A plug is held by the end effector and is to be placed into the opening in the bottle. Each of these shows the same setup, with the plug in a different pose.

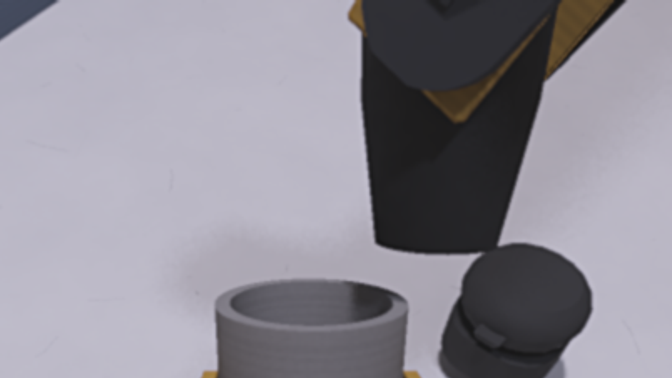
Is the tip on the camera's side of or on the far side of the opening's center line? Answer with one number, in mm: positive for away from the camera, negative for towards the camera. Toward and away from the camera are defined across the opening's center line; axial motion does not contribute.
5.6
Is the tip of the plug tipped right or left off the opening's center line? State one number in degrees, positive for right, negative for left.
0
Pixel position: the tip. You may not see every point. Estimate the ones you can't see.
[435, 243]
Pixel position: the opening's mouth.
[311, 301]

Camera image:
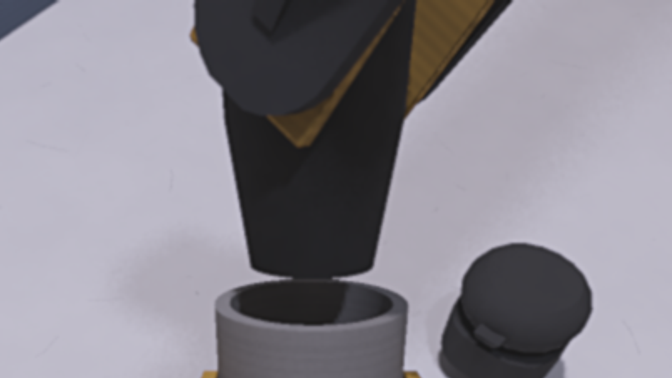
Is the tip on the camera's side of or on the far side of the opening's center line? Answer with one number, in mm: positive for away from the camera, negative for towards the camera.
0.0
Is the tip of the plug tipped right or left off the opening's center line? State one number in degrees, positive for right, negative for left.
0
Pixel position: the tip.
[311, 264]
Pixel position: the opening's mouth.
[311, 301]

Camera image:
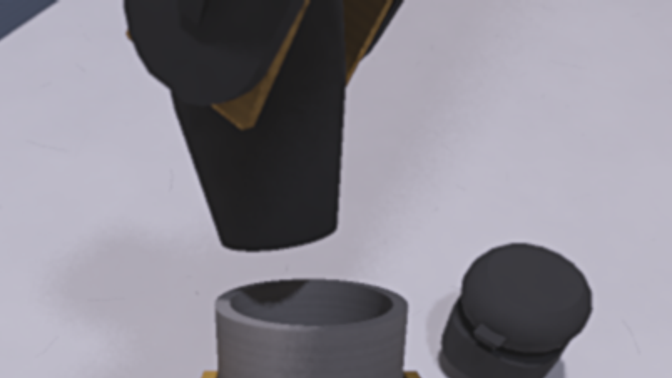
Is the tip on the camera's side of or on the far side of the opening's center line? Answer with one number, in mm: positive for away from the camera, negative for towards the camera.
6.1
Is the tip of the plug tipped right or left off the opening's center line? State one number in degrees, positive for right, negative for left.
7
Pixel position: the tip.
[279, 233]
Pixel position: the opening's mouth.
[311, 301]

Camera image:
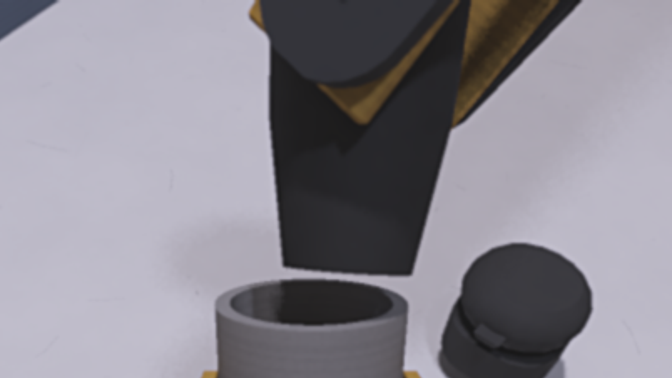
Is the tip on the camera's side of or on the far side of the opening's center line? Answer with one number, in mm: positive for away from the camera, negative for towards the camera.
-4.6
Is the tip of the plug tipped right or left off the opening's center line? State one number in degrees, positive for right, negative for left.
-3
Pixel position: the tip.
[346, 270]
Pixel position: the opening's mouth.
[311, 301]

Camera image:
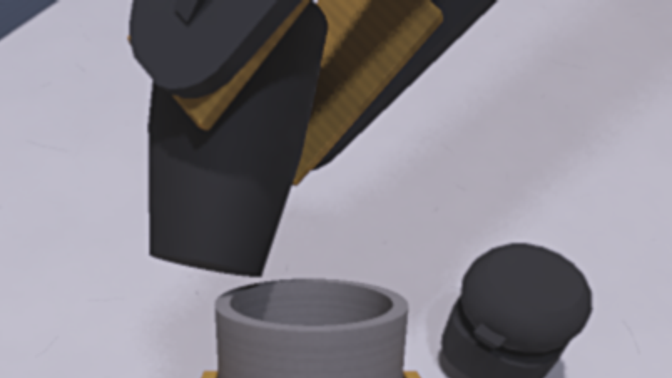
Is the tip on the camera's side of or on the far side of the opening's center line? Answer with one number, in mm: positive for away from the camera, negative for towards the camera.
9.0
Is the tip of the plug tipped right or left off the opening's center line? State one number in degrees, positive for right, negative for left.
-11
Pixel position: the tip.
[206, 266]
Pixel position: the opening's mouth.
[311, 301]
